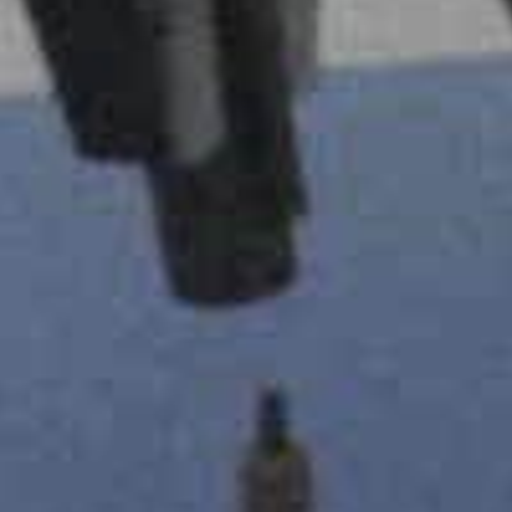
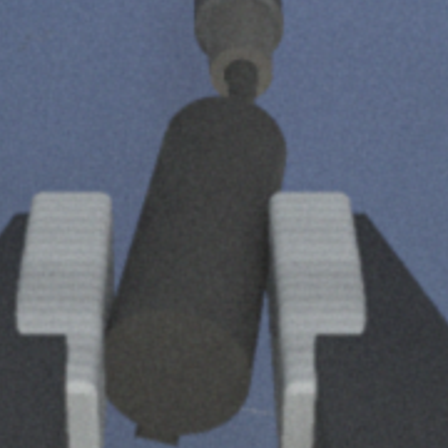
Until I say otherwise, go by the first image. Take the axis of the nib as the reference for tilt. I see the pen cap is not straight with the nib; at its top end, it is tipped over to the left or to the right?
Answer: It is tipped to the left.
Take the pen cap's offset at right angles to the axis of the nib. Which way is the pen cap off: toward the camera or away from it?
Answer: Toward the camera, 0.9 mm.
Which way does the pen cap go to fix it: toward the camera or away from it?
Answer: Away from the camera, 0.9 mm.
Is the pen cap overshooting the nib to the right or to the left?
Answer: left
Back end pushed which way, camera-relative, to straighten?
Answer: Away from the camera.
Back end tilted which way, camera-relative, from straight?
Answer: Toward the camera.
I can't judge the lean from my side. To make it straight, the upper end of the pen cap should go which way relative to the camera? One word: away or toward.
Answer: away
